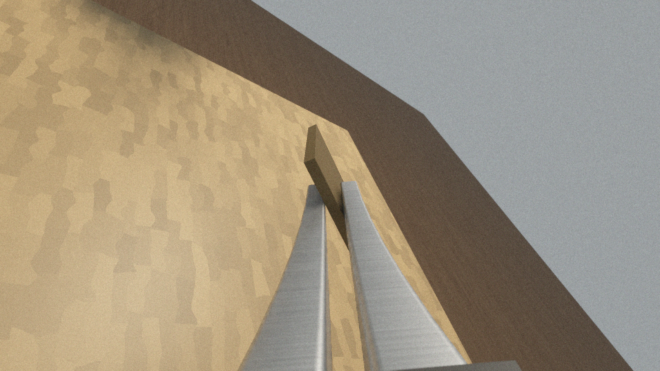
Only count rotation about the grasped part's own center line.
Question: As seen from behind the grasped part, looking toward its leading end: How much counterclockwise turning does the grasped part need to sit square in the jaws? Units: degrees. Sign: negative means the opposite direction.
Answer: -20
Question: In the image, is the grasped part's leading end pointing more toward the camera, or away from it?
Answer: Away
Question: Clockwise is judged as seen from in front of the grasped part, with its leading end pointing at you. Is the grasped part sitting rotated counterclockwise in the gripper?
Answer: No
